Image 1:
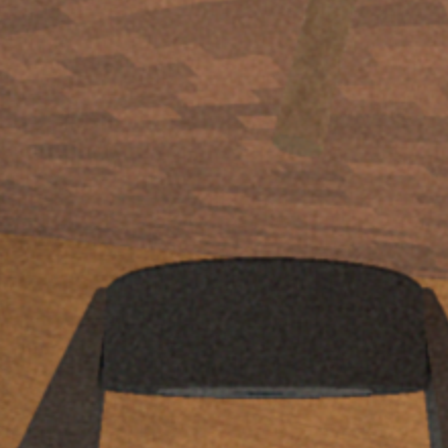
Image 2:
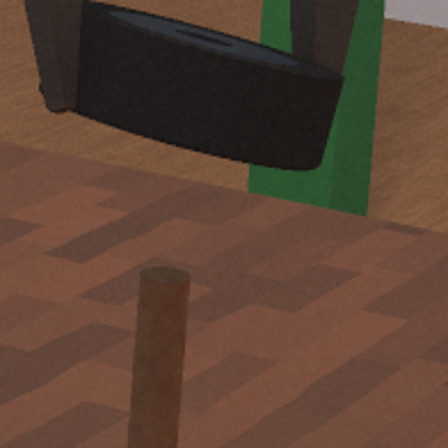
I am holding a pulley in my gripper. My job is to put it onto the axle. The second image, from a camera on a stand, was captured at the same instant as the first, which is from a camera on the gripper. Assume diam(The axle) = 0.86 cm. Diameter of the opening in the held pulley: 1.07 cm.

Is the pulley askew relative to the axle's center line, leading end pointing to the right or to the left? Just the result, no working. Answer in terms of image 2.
left
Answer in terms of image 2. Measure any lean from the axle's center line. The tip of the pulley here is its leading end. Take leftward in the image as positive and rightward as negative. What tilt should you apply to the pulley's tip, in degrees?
-11°
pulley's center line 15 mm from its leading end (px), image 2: (202, 43)
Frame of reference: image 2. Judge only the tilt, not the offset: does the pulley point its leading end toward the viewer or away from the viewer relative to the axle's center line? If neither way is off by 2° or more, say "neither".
toward
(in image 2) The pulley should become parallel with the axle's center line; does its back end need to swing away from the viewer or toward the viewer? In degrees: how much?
toward, 8°
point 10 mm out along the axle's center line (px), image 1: (282, 201)
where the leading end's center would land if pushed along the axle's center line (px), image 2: (167, 273)
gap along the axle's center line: 25 mm
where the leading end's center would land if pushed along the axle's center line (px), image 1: (300, 146)
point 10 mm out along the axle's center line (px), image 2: (169, 217)
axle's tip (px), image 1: (296, 146)
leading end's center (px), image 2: (178, 129)
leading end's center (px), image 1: (264, 291)
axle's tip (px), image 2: (165, 274)
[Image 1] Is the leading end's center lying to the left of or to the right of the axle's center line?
right
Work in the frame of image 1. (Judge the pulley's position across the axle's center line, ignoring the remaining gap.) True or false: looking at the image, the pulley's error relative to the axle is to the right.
True
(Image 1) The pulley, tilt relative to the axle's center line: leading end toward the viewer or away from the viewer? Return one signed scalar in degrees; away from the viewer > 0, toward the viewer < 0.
1
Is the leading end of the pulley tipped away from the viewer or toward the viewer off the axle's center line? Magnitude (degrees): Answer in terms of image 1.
away, 1°
